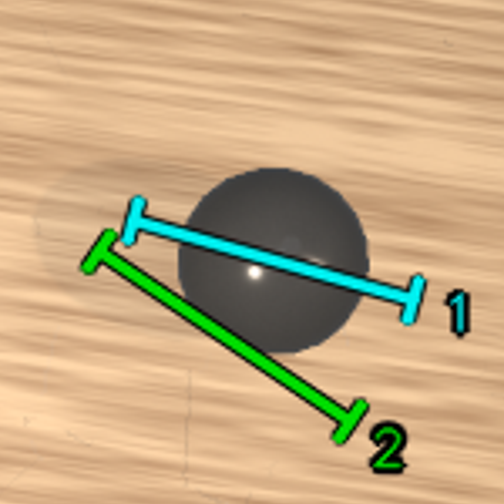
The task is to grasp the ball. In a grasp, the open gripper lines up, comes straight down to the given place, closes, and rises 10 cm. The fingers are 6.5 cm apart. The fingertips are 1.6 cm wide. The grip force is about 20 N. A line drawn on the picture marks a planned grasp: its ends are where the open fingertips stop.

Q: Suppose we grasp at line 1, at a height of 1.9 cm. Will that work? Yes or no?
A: Yes
